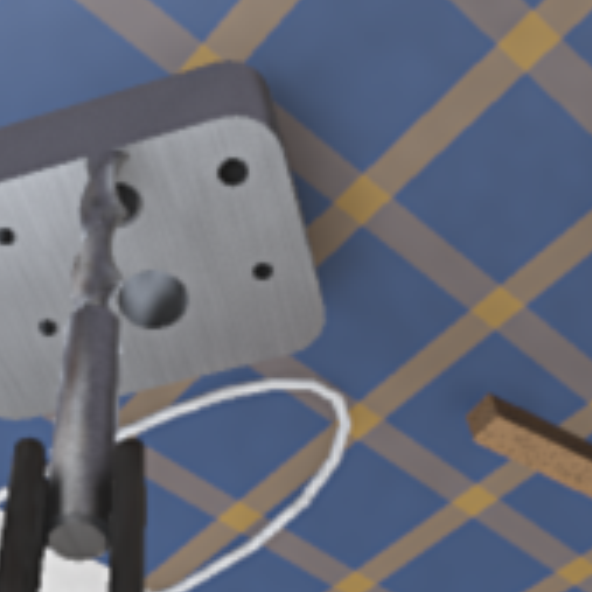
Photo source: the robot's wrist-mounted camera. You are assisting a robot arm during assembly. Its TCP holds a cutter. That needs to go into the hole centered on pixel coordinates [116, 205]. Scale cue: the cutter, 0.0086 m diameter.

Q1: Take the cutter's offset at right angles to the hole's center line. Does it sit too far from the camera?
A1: No.
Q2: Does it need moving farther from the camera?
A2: Yes.
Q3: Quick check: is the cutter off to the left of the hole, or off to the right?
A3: It's off to the left.
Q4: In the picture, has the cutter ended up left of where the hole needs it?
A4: Yes
